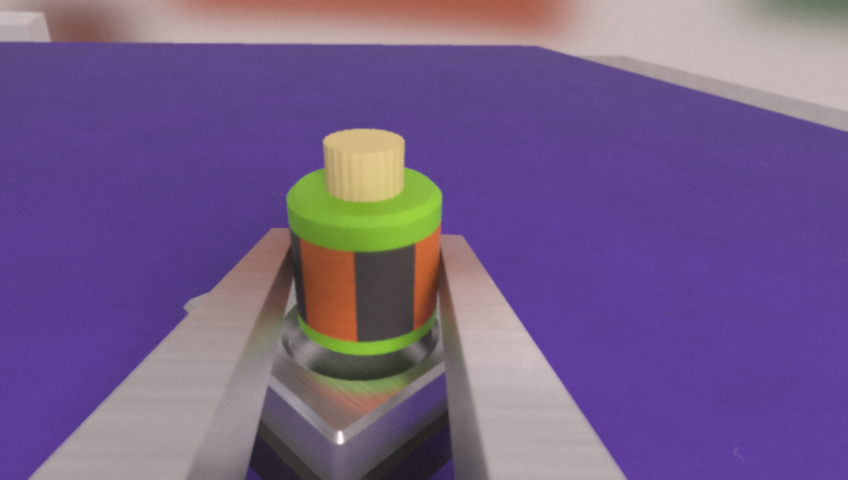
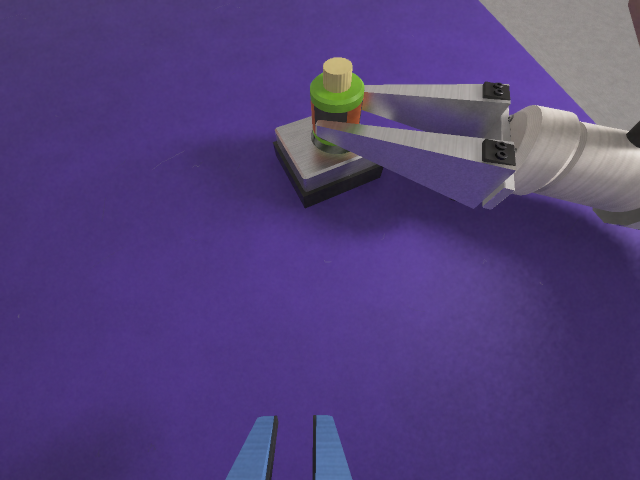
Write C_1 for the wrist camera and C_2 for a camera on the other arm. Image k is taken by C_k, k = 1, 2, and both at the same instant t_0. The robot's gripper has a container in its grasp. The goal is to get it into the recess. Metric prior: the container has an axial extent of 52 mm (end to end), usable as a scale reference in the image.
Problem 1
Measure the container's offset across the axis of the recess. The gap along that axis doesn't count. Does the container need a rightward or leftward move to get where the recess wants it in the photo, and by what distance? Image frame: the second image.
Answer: Rightward, 1.2 mm
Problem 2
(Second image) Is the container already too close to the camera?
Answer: No
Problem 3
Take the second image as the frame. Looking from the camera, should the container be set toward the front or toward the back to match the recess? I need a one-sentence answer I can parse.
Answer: It should be set toward the front.
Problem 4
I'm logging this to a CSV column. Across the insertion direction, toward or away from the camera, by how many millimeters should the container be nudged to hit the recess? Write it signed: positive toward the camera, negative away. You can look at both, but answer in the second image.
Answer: 2.2
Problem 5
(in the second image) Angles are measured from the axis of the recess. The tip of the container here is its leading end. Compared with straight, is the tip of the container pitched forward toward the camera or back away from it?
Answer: The tip is pitched back away from the camera.
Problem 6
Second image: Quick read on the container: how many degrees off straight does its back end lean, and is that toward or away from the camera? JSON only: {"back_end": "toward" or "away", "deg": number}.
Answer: {"back_end": "toward", "deg": 2}
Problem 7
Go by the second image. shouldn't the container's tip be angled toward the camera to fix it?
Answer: yes
